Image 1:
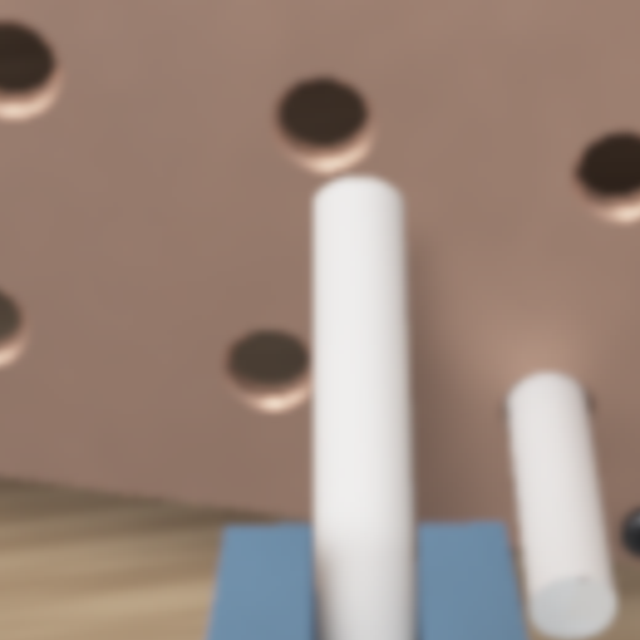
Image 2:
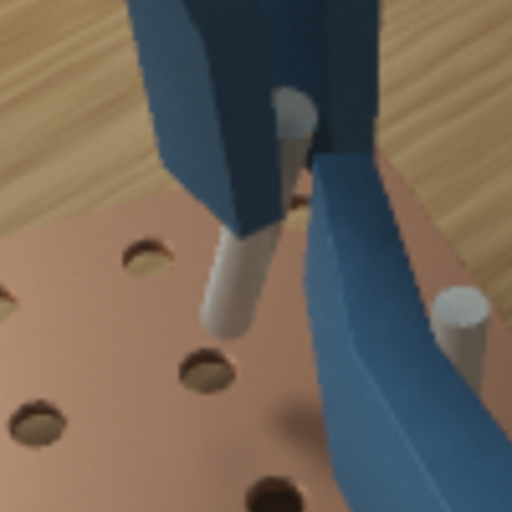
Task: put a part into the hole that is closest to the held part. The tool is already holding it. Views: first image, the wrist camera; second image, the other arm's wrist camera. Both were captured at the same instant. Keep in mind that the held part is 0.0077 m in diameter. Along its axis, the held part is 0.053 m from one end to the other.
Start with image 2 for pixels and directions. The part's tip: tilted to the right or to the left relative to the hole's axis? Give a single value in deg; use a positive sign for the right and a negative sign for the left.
-9
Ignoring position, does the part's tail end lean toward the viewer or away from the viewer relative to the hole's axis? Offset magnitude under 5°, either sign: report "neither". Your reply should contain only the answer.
toward
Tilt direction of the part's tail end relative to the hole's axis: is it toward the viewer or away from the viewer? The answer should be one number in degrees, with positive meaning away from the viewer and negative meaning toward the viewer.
-17
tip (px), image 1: (358, 206)
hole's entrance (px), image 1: (323, 123)
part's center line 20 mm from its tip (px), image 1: (362, 403)
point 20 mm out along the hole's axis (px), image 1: (324, 250)
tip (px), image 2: (226, 317)
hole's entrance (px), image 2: (208, 370)
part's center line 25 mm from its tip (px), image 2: (251, 232)
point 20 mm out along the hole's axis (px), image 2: (201, 278)
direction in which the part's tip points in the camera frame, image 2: [-0.12, 0.55, 0.83]
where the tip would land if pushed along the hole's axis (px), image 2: (229, 368)
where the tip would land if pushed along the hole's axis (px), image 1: (356, 137)
